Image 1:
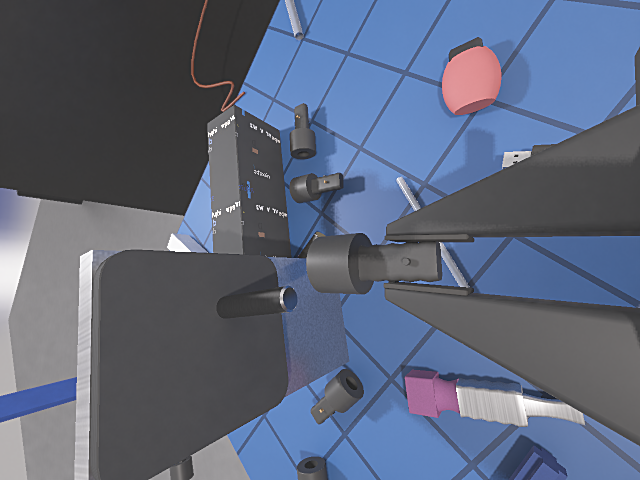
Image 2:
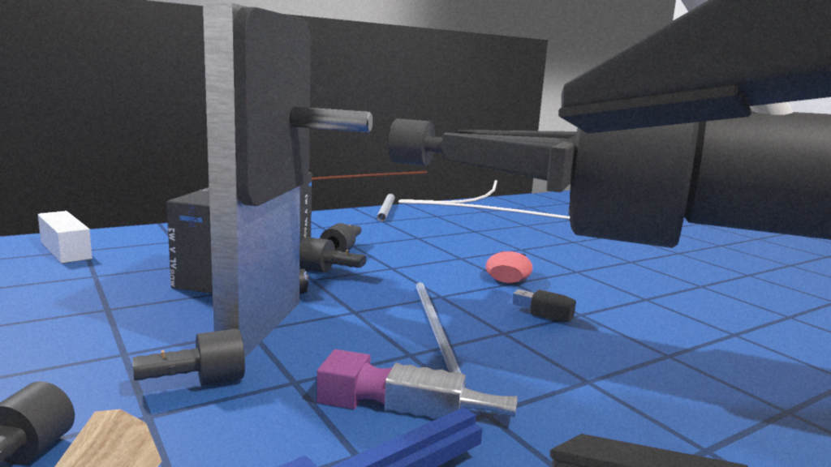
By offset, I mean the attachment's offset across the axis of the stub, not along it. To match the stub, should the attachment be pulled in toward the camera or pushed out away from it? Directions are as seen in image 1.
Pulled in
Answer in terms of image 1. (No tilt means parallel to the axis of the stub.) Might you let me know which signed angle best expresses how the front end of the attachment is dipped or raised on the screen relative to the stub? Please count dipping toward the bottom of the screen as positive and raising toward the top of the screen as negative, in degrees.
-8°
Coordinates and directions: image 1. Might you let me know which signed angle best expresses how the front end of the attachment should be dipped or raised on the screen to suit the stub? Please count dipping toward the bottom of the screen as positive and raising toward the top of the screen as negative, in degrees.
+8°
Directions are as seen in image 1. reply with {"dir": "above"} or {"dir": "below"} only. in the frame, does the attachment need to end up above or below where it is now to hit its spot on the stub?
{"dir": "below"}
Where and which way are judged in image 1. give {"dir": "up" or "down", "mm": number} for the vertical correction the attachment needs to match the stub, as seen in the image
{"dir": "down", "mm": 10.3}
